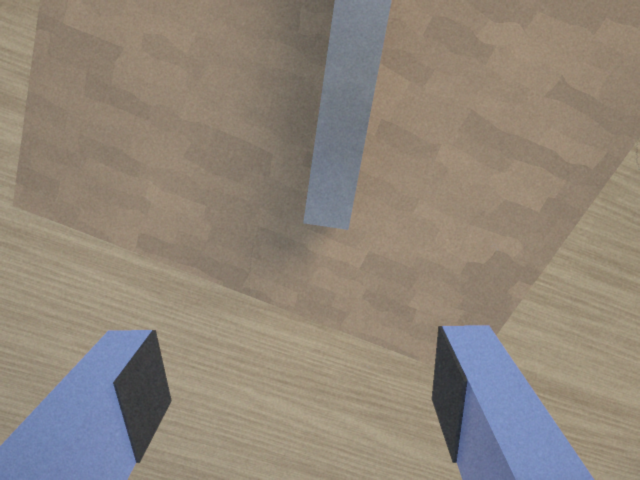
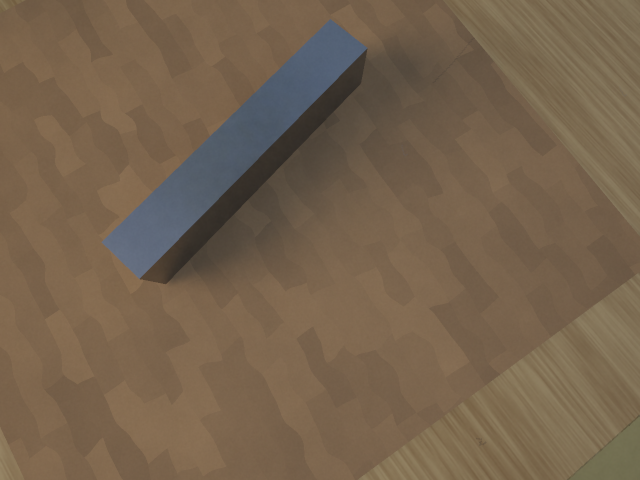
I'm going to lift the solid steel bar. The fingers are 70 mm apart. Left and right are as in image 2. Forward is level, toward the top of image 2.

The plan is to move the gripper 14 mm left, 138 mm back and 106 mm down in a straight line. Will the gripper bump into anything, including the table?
No
